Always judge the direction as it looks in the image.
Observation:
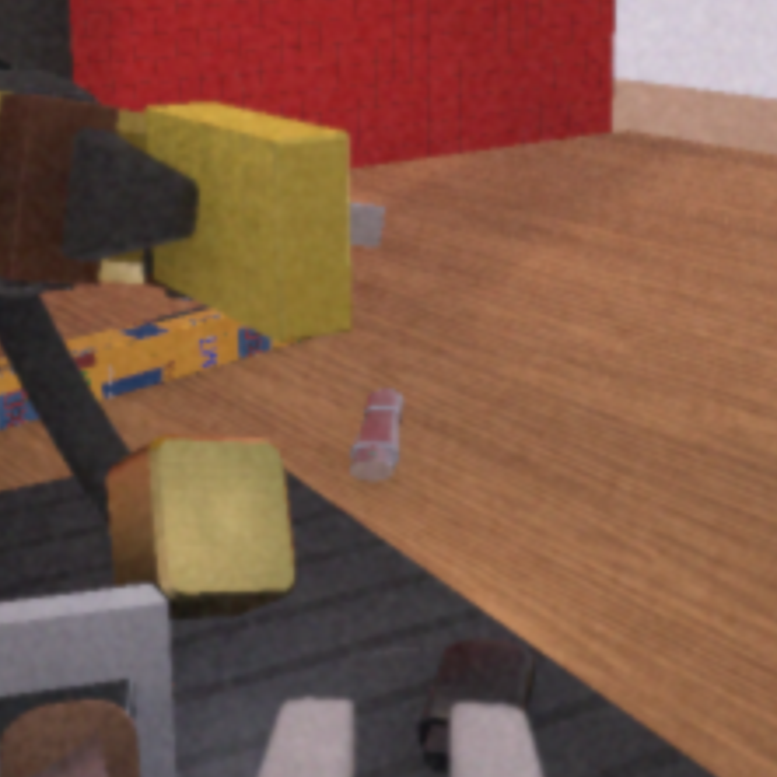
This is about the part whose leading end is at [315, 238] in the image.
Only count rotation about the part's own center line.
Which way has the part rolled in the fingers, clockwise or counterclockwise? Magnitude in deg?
Counterclockwise, 13°
